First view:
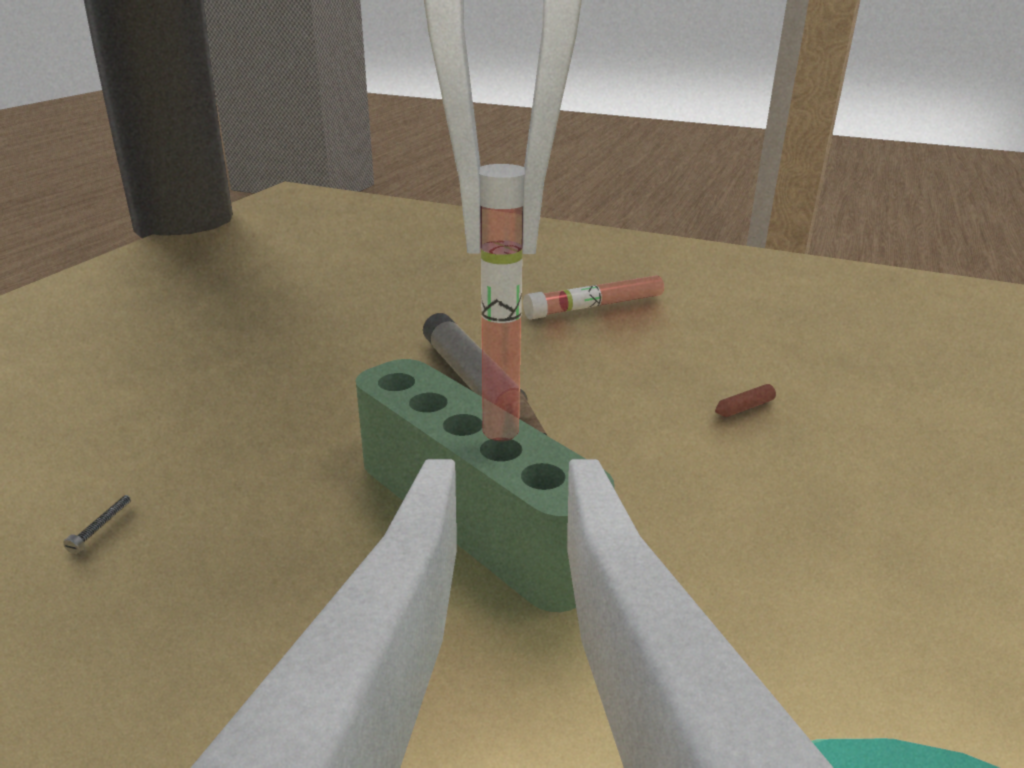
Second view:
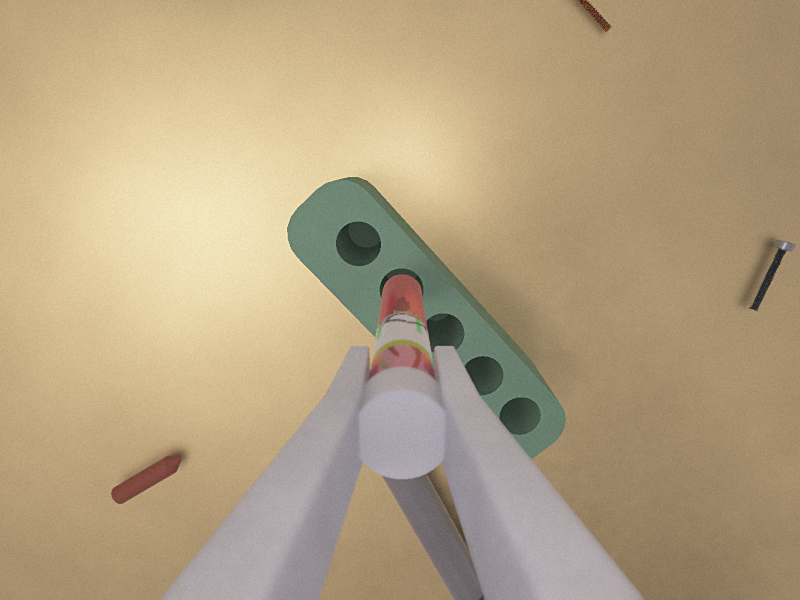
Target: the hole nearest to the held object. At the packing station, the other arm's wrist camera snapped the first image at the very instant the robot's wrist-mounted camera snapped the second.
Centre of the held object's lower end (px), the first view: (500, 432)
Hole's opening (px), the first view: (501, 449)
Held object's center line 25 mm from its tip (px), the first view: (501, 372)
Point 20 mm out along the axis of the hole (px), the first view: (501, 403)
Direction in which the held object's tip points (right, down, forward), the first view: [-0.01, 0.87, 0.49]
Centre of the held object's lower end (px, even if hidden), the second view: (402, 292)
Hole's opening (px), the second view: (401, 290)
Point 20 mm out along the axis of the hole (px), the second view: (401, 304)
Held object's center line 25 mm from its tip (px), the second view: (402, 313)
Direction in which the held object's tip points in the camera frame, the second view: [0.00, -0.25, 0.97]
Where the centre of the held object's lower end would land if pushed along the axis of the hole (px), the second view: (402, 287)
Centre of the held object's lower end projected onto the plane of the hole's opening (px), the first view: (500, 450)
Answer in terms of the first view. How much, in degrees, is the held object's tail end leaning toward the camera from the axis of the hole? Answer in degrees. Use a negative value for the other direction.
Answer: 0
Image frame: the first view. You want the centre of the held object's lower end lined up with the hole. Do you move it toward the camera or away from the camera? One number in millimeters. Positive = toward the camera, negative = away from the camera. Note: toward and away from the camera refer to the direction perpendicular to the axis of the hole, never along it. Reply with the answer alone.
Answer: -1
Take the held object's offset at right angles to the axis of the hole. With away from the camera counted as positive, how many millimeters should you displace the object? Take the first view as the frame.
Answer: 1 mm
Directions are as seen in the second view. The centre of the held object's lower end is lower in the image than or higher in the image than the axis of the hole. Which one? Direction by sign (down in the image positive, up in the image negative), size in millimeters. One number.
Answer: -1
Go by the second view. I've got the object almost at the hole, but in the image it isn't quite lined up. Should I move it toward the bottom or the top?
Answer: bottom
